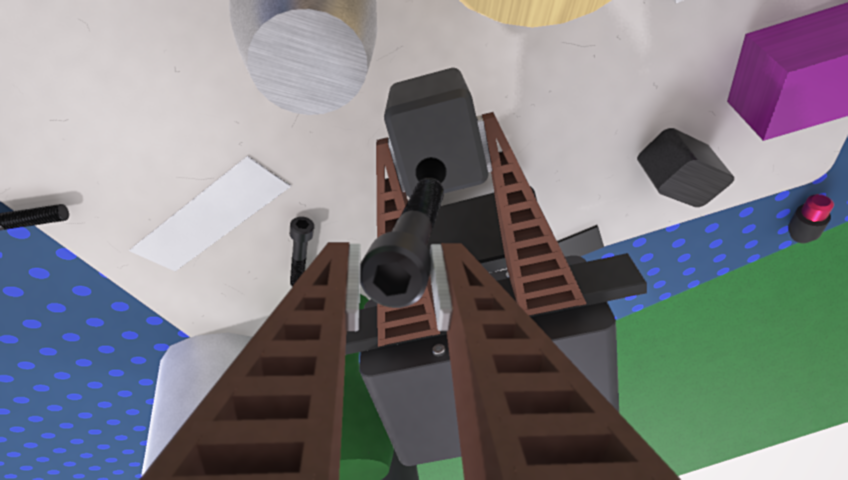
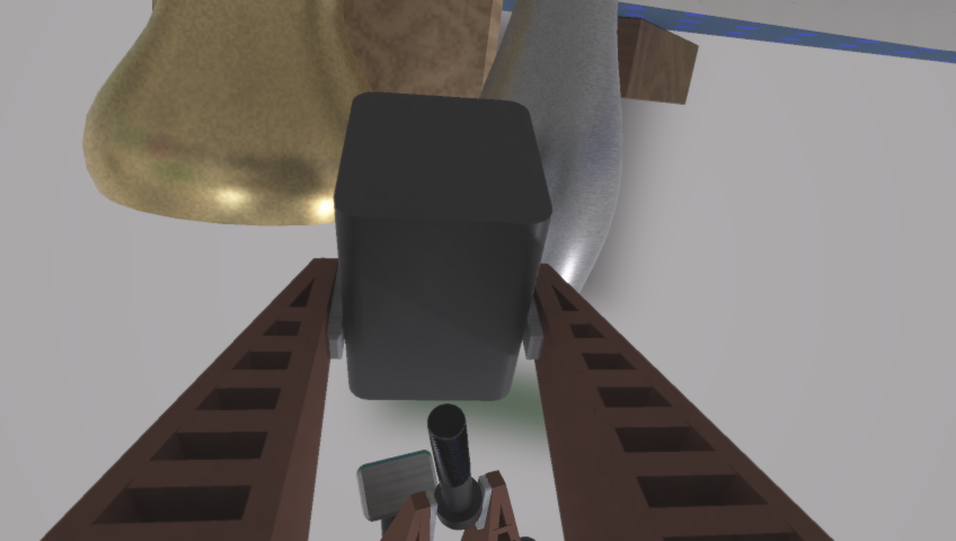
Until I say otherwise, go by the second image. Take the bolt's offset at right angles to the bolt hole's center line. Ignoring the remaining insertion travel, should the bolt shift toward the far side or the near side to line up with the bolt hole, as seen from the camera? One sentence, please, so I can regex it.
It should shift toward the near side.
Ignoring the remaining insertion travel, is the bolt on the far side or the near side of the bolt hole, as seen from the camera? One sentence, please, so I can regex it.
It is on the far side.
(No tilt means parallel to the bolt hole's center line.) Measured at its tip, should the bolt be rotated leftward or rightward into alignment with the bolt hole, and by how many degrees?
Rightward, 6.9°
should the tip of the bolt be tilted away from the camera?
yes
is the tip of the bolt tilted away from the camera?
no
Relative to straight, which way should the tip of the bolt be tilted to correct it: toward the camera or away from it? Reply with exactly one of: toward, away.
away
